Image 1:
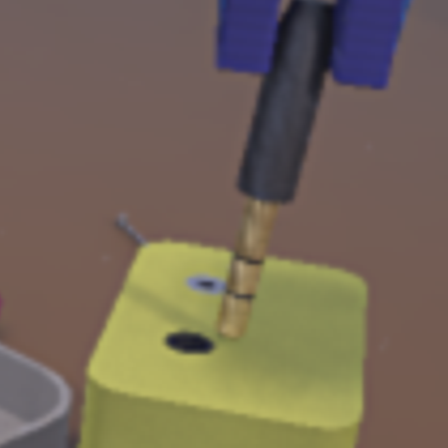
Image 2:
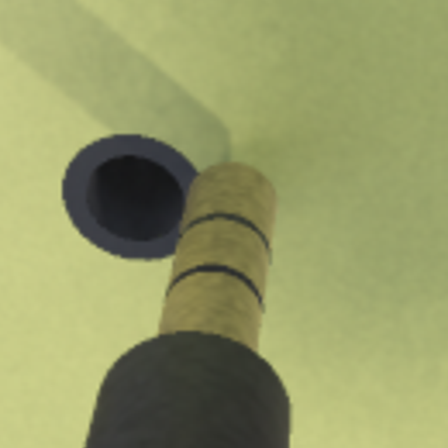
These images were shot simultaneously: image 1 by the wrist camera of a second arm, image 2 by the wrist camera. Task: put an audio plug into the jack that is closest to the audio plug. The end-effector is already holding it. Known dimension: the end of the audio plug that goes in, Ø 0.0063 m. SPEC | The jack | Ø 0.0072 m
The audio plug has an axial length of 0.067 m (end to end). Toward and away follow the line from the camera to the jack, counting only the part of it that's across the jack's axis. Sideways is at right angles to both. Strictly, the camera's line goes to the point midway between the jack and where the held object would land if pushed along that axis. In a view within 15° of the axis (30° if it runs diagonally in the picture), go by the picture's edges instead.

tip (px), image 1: [229, 334]
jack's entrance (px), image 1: [189, 343]
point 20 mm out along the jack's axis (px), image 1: [203, 251]
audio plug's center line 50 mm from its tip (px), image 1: [290, 91]
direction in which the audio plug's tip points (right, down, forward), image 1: [-0.19, 0.89, 0.41]
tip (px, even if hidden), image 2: [233, 196]
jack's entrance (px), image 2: [135, 198]
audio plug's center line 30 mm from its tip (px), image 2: [194, 415]
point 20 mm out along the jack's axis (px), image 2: [75, 349]
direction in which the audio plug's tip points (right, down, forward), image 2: [-0.08, -0.48, 0.88]
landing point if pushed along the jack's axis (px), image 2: [238, 180]
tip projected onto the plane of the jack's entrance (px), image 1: [227, 344]
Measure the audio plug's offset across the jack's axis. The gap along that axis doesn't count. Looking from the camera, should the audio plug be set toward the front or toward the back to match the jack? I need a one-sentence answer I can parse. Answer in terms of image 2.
It should be set toward the back.
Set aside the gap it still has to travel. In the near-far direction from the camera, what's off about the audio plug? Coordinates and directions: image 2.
It's too near the camera.
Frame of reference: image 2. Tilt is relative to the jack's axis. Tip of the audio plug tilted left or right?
Left
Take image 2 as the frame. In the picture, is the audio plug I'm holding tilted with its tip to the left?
Yes
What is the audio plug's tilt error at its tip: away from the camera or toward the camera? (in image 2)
The tip is off by 5.0° away from the camera.
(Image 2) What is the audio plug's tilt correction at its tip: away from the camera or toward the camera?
The tip needs 5.0° toward the camera.
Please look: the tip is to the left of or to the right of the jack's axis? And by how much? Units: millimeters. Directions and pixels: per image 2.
right, 6.5 mm
